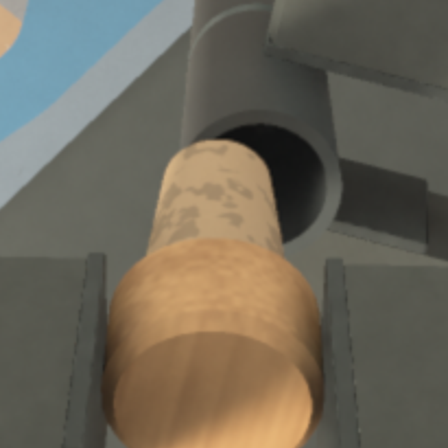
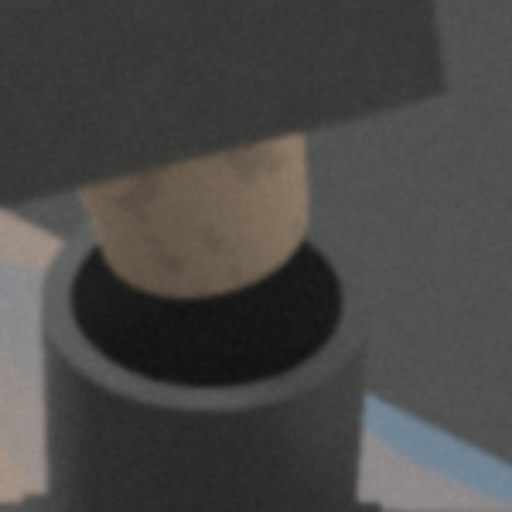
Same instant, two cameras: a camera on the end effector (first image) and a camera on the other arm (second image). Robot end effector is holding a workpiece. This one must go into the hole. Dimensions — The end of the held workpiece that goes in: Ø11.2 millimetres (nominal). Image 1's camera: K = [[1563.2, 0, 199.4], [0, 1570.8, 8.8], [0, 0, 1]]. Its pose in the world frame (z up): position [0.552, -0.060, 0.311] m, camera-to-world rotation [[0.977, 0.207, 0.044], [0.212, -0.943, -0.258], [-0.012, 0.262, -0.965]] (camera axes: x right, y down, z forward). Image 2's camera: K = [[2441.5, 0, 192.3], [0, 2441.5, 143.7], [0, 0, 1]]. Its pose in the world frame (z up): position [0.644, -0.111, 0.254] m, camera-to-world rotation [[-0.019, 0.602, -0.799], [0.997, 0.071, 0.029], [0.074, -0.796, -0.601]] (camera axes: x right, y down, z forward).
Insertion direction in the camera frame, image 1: [0.03, -0.32, 0.95]
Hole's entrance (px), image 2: [206, 295]
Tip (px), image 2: [204, 224]
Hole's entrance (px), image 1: [259, 186]
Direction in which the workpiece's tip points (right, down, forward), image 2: [0.17, 0.76, 0.62]
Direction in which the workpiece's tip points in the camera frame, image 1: [0.02, -0.49, 0.87]
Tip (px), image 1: [216, 184]
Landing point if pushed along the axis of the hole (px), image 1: [217, 179]
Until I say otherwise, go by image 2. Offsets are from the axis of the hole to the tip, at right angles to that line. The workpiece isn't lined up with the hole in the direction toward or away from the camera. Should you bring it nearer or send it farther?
Nearer
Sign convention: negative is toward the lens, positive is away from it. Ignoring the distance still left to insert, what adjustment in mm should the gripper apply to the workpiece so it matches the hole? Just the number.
-3.6
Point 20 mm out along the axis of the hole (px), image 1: [261, 305]
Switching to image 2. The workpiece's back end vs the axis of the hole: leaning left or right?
Left
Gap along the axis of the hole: 1.0 mm
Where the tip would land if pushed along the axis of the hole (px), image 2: [204, 241]
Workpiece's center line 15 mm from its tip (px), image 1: [214, 302]
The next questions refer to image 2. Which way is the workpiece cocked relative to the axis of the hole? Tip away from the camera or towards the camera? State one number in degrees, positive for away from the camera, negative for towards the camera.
3
